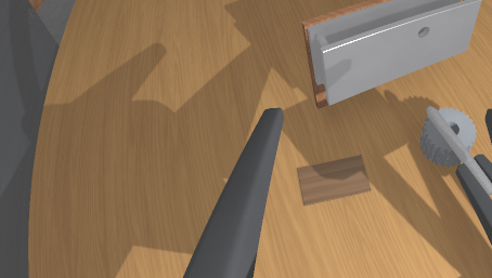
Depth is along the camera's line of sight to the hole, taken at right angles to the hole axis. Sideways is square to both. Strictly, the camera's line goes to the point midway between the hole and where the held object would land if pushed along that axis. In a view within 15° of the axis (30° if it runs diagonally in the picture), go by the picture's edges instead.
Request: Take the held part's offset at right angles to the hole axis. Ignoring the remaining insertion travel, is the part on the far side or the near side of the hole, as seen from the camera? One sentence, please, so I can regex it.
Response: It is on the far side.
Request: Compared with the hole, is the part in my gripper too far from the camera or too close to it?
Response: It's too far from the camera.
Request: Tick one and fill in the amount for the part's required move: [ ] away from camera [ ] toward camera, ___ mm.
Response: Toward camera, 31.8 mm
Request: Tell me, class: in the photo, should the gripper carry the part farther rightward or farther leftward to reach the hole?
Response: It should carry it farther rightward.
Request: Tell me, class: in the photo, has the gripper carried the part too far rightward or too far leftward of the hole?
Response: It has carried it too far leftward.
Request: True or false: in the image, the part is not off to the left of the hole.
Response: False
